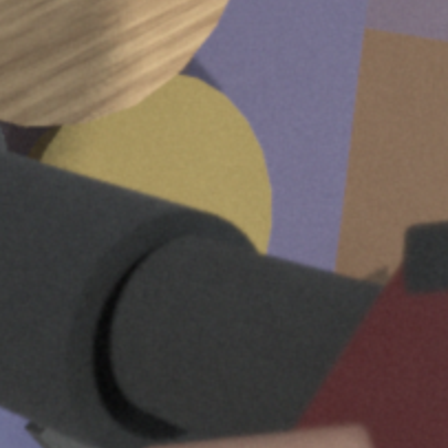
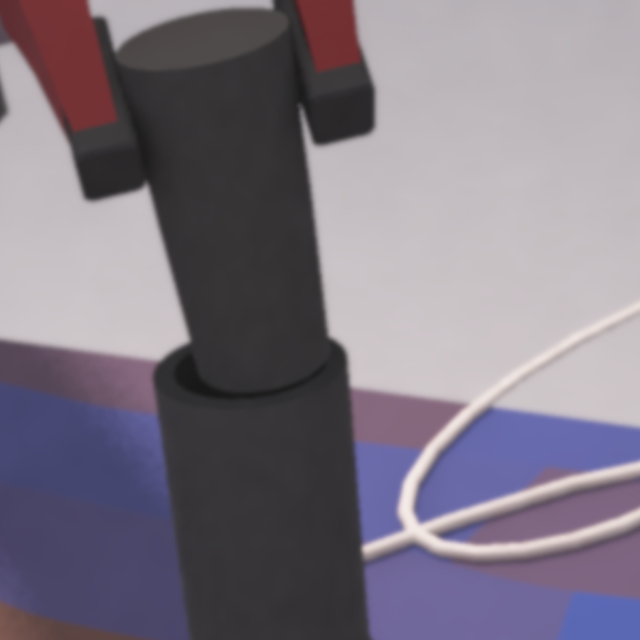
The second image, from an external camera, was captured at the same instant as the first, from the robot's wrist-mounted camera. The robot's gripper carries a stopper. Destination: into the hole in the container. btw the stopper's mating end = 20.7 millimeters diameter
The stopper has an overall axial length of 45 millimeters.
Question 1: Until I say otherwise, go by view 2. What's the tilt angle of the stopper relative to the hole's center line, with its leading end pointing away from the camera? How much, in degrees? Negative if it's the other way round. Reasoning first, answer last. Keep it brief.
If it were straight, the stopper would be seen about 66° from end-on
It's seen about 62° from end-on
Its tail end leans 66 - 62 = 4° toward the camera, so its leading end points away from the camera
Answer: 4
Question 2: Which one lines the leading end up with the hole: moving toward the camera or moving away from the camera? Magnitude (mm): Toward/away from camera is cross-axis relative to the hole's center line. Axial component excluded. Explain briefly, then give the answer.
View 2: leading end at (263, 358), hole at (249, 365)
View 1: leading end at (180, 325), hole at (177, 341)
Let g be the gap along the axis, d the offset away from view 2's camera, and s the offset to the right in view 2
s ≈ 2.1 mm
In view 2 it looks 0.8 mm out along the axis: 0.91 g + 0.41 d = 0.8
In view 1 it looks -0.3 mm out along the axis: 0.69 g - 0.47 d - 0.55 s = -0.3
Solving: g = 1.0 mm, d = -0.3 mm
Answer: away, 0.3 mm
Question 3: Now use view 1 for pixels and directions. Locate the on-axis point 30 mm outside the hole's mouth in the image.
(395, 421)
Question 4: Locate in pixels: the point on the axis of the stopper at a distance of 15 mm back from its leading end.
(294, 367)
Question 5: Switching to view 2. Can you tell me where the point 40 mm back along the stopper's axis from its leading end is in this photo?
(209, 80)
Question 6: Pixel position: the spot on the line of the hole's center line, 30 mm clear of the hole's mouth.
(226, 156)
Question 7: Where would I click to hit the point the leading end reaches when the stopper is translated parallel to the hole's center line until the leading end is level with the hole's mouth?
(264, 365)
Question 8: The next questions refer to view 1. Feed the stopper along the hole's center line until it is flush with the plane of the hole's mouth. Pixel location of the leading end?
(173, 323)
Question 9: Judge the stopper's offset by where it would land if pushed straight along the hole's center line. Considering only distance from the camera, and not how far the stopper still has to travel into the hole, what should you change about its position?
Move it farther from the camera
